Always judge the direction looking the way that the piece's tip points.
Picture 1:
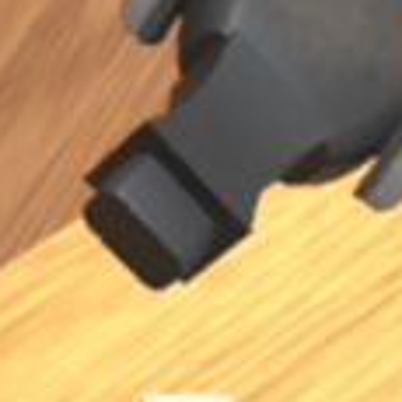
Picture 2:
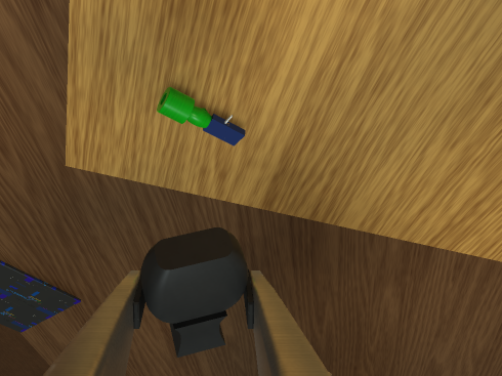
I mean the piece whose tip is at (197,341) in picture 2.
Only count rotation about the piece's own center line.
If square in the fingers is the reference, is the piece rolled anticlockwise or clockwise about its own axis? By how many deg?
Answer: 15 deg anticlockwise

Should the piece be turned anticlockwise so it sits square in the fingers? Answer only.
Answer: no
